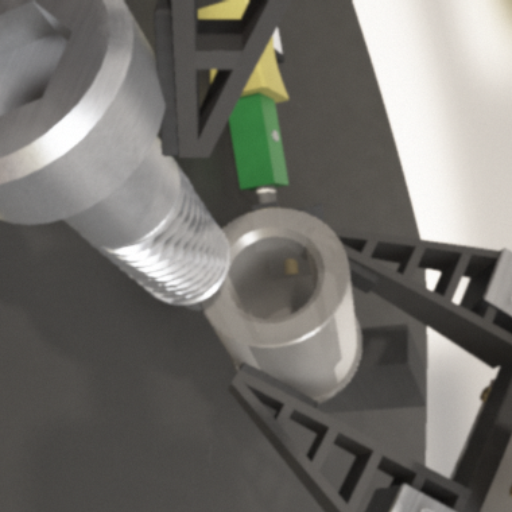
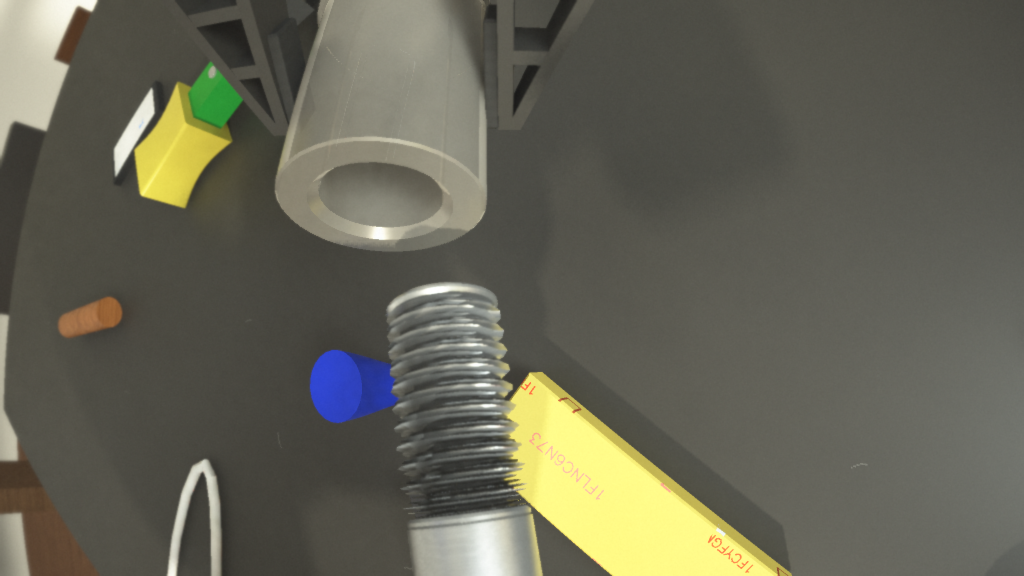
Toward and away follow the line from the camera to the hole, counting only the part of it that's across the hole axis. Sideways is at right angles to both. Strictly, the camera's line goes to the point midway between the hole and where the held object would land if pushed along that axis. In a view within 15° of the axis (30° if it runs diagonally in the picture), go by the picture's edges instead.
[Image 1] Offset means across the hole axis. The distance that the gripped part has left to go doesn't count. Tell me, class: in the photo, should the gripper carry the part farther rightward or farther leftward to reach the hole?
It should carry it farther rightward.
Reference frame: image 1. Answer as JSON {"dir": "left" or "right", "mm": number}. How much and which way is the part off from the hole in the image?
{"dir": "left", "mm": 15.5}
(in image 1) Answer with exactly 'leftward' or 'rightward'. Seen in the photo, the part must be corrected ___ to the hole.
rightward
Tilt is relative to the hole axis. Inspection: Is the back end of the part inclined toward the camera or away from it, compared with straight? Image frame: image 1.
The back end is inclined 6.6° toward the camera.
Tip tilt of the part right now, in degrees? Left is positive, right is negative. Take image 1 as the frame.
-4.1°
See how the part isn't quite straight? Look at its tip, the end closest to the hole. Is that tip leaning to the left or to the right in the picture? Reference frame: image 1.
Right
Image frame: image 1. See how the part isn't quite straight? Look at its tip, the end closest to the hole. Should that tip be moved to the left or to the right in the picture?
Left
